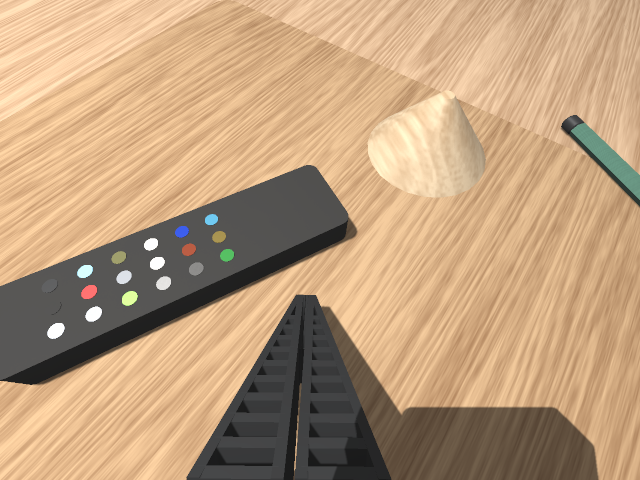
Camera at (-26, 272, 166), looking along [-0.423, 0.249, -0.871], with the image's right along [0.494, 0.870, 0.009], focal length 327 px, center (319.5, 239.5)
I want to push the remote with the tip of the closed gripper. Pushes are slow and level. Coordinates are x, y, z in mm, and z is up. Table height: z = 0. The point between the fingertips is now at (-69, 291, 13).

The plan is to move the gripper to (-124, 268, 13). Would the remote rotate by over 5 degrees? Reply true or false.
true

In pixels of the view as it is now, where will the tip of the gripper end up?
(218, 243)

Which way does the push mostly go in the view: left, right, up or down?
left
